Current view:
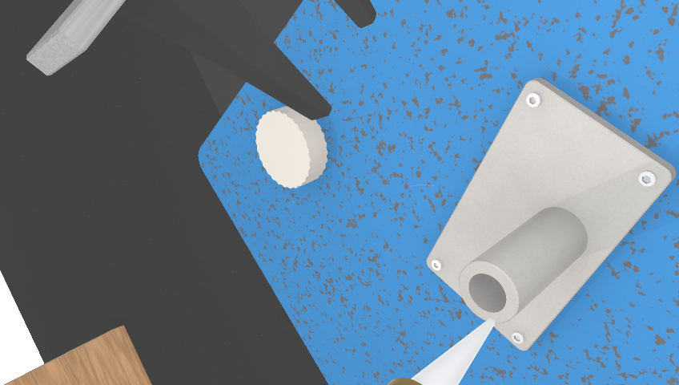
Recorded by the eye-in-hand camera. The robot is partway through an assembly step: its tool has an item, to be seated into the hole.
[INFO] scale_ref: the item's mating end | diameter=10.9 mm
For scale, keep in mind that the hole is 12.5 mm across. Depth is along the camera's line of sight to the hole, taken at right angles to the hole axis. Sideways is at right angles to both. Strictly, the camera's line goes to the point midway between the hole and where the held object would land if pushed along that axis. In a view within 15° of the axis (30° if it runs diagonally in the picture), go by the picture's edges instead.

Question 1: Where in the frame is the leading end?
(491, 321)
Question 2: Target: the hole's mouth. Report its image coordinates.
(487, 293)
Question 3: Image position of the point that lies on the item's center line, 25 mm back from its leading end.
(449, 369)
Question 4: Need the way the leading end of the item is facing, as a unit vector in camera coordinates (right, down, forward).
[0.60, -0.31, 0.74]
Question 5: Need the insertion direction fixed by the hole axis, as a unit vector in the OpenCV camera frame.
[0.68, -0.32, 0.66]
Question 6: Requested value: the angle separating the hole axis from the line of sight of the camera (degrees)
42°
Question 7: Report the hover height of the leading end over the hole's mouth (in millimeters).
9.9 mm
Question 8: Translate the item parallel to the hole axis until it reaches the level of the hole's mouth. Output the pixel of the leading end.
(509, 306)
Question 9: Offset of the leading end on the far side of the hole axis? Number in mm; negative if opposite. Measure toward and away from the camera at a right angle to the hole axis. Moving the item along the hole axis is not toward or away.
-3.1
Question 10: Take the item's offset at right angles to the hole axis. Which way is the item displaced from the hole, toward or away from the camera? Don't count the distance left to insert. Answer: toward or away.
toward
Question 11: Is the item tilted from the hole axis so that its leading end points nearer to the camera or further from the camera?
Further
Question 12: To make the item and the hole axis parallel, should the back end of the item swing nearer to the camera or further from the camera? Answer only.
Further
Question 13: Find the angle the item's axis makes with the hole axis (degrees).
7°
